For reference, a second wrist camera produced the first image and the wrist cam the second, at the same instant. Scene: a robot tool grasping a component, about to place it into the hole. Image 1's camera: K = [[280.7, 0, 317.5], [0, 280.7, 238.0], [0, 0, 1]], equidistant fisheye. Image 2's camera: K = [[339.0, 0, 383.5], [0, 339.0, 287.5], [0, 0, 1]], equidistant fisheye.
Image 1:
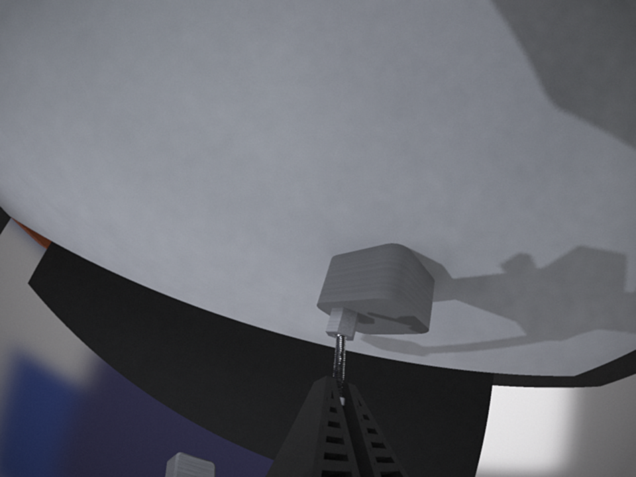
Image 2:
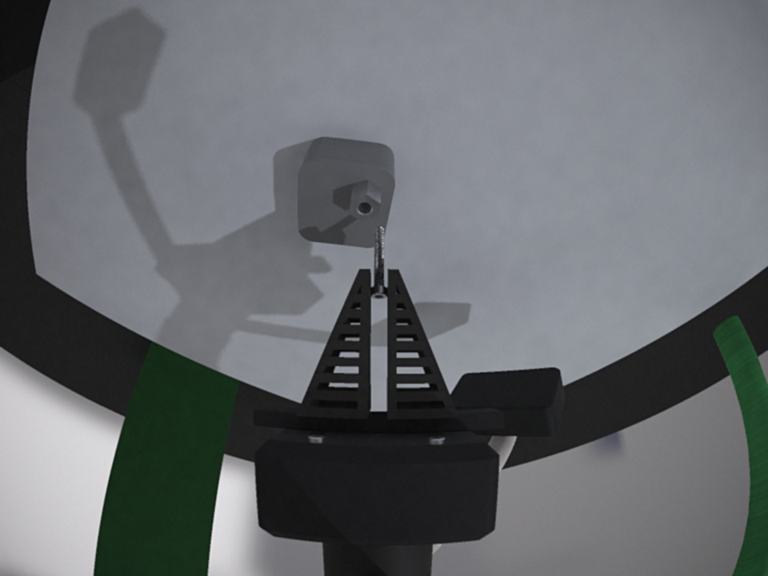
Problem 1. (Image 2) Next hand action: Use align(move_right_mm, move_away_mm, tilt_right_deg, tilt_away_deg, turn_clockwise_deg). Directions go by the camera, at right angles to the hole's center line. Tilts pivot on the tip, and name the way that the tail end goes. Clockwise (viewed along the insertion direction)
align(-6.2, -7.9, -2, -18, 0)
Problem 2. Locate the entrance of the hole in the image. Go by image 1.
(339, 336)
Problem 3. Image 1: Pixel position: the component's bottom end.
(341, 336)
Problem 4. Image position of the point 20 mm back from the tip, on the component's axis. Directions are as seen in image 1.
(337, 384)
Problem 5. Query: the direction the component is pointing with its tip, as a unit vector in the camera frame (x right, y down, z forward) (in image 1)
[0.10, -0.67, 0.74]
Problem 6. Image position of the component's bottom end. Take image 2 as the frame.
(379, 229)
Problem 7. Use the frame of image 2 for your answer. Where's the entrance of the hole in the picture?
(364, 208)
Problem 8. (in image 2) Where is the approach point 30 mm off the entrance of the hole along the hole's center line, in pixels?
(360, 263)
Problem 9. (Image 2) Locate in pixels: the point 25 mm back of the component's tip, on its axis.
(379, 287)
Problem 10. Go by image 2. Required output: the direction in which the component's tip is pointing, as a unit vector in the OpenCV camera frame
[0.00, -0.92, 0.40]
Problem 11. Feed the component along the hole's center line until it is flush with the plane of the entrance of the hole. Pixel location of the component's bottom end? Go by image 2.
(379, 225)
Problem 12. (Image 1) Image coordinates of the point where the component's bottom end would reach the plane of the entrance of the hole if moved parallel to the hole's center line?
(342, 330)
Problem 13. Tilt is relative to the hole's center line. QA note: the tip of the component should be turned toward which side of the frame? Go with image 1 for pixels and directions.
Right
